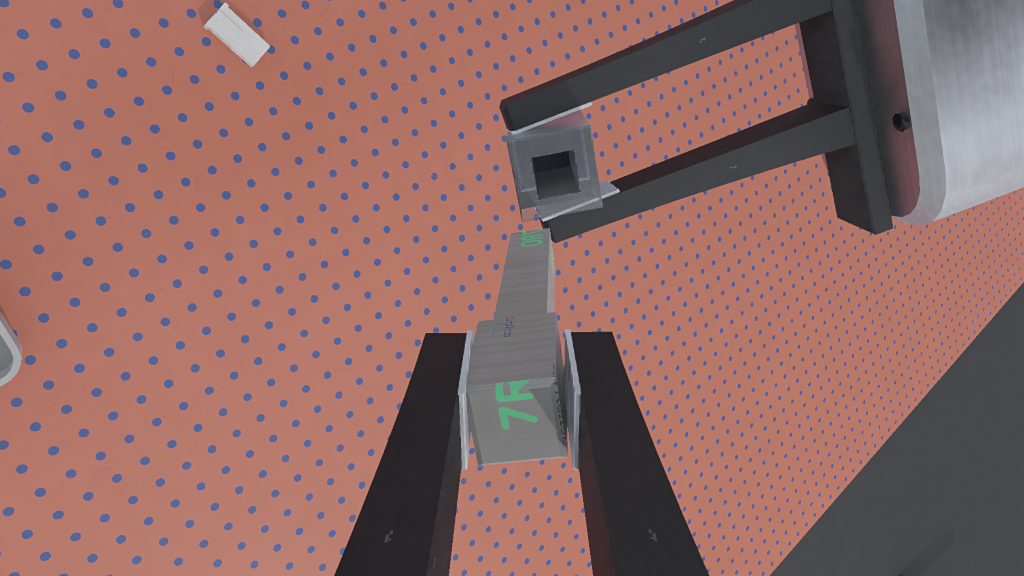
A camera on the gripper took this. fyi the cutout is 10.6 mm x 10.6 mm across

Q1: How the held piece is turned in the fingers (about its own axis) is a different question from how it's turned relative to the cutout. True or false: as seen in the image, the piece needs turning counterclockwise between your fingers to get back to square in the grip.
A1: False

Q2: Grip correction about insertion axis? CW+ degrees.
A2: +8°

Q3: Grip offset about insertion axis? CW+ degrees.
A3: -8°

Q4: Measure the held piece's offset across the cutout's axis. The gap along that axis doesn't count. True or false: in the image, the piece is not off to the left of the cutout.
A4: False

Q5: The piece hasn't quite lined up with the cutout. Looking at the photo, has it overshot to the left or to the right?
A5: It has overshot to the left.

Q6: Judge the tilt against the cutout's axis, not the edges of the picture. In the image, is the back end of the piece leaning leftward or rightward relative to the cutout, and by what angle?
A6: Leftward, 3°

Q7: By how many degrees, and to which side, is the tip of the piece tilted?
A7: 3° to the right

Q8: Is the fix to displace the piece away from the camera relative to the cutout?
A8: No

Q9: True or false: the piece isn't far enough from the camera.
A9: False
